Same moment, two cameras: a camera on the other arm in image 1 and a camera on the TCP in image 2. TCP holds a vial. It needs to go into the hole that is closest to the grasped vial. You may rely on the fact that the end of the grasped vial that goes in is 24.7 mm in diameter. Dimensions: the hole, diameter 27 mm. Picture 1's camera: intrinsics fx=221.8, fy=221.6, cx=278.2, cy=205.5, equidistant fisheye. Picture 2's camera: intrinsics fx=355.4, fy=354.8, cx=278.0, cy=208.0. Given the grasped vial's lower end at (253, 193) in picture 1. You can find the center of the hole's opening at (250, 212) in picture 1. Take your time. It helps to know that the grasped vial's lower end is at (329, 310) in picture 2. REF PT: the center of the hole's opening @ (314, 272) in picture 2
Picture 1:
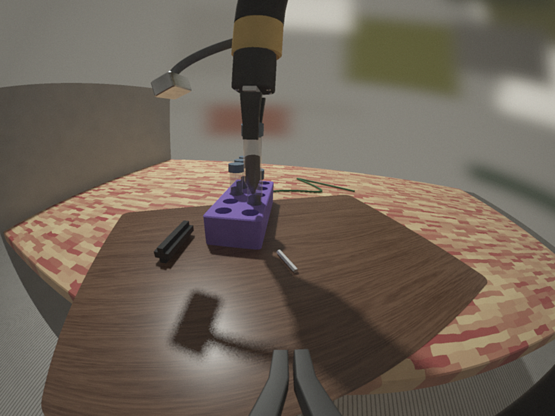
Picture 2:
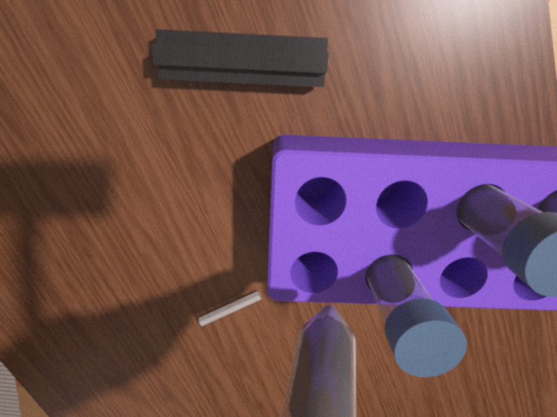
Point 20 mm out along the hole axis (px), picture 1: (250, 200)
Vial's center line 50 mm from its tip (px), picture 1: (252, 162)
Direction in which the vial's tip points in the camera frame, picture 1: [-0.04, 0.84, 0.54]
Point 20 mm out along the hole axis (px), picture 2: (317, 293)
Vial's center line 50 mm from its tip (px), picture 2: (321, 394)
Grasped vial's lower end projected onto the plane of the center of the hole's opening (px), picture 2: (322, 278)
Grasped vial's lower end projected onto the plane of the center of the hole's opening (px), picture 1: (252, 211)
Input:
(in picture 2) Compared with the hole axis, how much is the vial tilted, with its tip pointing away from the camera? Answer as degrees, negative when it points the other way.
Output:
+3
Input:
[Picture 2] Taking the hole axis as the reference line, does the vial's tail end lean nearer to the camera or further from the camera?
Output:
Nearer
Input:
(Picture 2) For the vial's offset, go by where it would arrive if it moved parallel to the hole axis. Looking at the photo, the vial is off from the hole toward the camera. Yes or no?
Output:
No
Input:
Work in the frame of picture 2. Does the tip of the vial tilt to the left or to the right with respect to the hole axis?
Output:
Right
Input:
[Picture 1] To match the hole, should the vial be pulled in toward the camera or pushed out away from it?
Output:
Pulled in
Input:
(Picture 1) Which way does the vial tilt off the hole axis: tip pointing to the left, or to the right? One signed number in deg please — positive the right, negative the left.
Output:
+2
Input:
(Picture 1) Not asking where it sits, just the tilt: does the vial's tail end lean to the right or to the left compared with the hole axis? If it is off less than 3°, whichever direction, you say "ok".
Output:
ok
